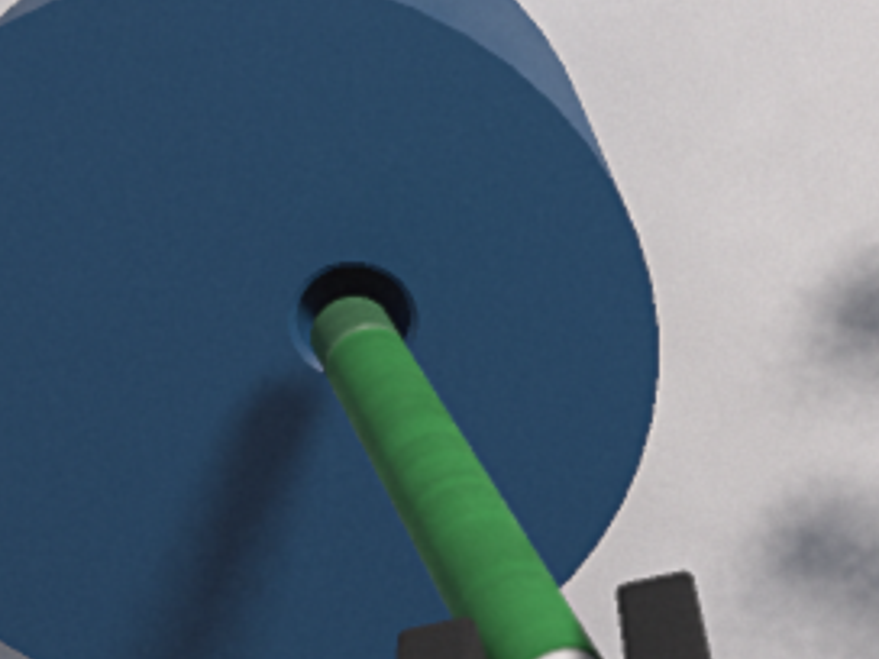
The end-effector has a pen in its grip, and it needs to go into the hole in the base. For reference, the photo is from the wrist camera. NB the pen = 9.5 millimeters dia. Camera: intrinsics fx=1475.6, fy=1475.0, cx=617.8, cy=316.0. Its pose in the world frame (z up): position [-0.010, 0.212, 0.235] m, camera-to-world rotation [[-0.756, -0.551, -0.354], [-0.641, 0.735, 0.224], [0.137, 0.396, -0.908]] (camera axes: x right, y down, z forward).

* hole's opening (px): (353, 321)
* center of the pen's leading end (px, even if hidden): (347, 329)
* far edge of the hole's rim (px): (349, 372)
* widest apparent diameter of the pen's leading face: 64 px
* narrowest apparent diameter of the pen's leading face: 54 px
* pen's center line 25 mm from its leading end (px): (410, 438)
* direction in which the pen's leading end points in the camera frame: [-0.41, -0.45, 0.80]
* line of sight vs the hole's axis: 24°
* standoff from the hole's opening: 10 mm
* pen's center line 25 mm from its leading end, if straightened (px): (340, 427)
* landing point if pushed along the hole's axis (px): (350, 296)
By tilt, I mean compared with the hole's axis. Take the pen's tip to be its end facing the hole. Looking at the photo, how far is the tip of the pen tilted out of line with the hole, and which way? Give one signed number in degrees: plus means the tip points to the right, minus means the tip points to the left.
-17°
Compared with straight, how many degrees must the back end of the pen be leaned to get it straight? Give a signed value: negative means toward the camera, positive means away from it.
-3°
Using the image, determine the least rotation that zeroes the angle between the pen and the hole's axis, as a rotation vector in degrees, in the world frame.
[-6, 16, 0]
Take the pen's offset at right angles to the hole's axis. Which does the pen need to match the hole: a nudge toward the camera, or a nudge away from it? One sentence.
It needs a nudge away from the camera.
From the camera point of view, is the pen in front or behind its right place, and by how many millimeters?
In front, 3 mm
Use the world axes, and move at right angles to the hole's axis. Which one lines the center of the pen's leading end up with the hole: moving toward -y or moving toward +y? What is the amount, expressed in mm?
3 mm +y
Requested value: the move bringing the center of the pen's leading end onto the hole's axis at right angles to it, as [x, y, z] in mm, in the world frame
[-2.3, 2.5, 0.0]
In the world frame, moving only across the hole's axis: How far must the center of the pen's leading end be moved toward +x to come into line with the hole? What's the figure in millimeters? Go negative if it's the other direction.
-2
